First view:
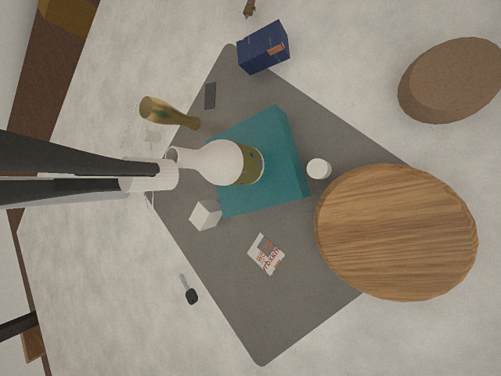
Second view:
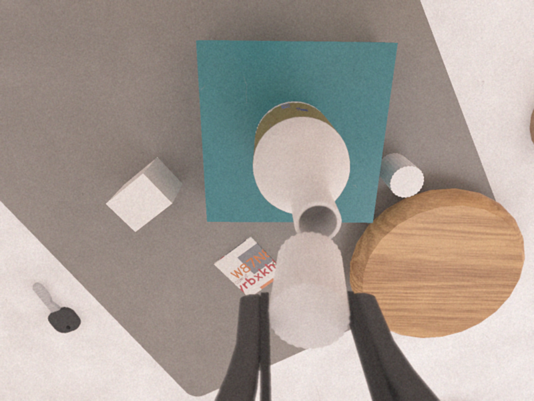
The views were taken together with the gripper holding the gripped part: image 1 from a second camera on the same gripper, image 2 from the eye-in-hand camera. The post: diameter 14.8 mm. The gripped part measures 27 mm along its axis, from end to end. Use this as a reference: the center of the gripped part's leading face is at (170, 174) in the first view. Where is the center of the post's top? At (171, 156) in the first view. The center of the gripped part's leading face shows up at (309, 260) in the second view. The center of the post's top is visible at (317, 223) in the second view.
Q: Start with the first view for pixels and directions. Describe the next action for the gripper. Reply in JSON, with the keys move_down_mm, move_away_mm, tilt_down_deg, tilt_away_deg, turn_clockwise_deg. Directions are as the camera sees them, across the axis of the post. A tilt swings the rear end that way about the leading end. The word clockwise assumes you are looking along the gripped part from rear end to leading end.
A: {"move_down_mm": -12.3, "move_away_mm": 2.4, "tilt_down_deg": -1, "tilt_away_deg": -7, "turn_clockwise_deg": 0}
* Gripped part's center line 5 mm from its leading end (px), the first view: (163, 174)
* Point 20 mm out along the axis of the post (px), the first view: (143, 153)
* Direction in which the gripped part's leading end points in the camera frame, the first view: [0.59, -0.01, 0.81]
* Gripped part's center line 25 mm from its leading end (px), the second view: (308, 311)
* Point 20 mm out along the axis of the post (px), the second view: (328, 257)
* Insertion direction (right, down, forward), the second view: [-0.01, -0.40, 0.92]
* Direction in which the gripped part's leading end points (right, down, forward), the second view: [0.11, -0.37, 0.92]
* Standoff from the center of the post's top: 2.3 mm
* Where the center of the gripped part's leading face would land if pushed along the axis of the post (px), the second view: (308, 256)
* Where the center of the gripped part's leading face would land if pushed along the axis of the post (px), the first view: (173, 174)
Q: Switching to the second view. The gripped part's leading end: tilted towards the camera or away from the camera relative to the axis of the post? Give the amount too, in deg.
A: Away, 3.3 degrees
